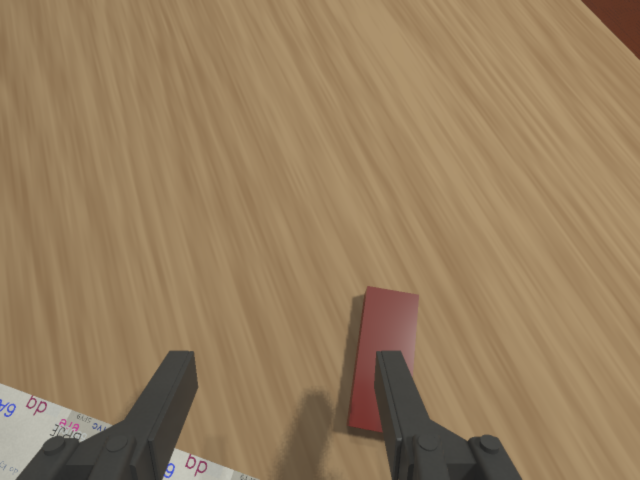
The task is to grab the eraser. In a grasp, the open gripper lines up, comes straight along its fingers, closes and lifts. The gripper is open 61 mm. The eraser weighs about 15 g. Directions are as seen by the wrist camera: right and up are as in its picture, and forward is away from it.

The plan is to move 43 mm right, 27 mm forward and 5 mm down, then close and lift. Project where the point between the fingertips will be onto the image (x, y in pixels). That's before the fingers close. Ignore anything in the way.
(397, 361)

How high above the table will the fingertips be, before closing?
22 mm

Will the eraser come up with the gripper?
No

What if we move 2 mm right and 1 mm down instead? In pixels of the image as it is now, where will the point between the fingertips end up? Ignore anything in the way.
(292, 370)
